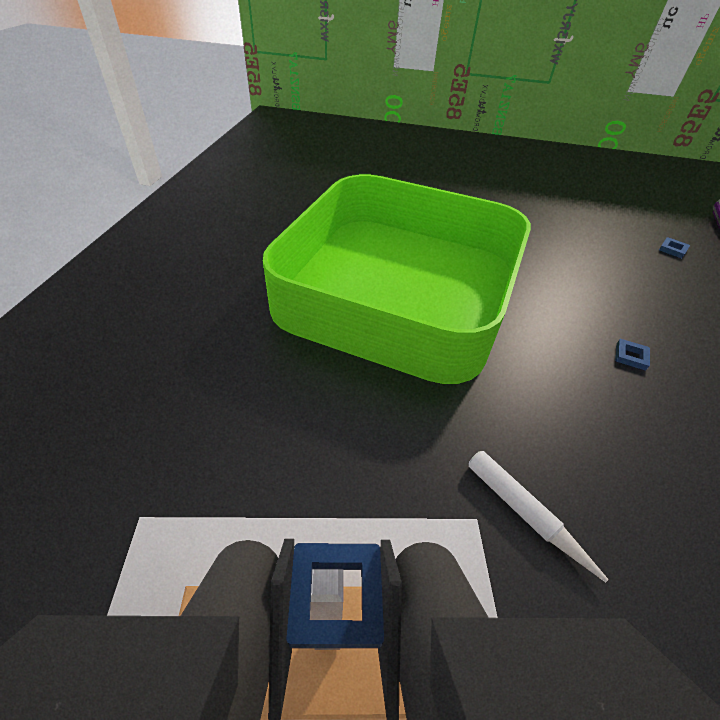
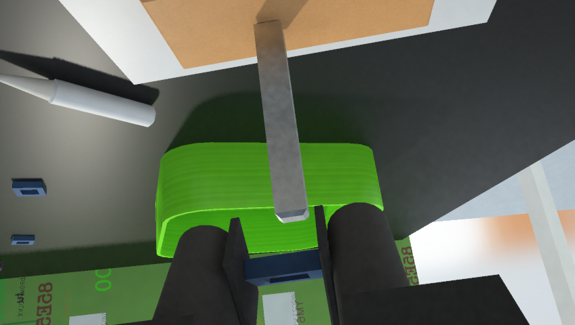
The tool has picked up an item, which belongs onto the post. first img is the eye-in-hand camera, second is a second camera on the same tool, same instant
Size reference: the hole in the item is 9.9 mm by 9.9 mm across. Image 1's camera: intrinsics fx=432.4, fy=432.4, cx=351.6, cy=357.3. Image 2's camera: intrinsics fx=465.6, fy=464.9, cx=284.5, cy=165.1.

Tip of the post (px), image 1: (325, 580)
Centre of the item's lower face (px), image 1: (336, 596)
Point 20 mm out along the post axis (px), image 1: (324, 548)
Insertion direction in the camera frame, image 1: [-0.03, 0.68, 0.73]
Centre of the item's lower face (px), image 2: (285, 259)
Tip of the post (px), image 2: (293, 219)
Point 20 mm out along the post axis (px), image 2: (303, 300)
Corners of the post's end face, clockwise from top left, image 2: (280, 218), (303, 215), (305, 220), (283, 223)
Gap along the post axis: 11 mm
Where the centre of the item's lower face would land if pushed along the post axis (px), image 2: (280, 215)
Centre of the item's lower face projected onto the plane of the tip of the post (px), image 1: (336, 610)

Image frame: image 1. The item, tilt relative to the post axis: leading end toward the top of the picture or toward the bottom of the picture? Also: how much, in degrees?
0 deg

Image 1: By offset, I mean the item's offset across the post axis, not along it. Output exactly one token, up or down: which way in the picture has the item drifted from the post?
down

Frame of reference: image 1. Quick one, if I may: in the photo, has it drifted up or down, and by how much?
Down, 6 mm

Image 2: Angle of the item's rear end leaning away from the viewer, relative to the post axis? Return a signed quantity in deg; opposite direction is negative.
0
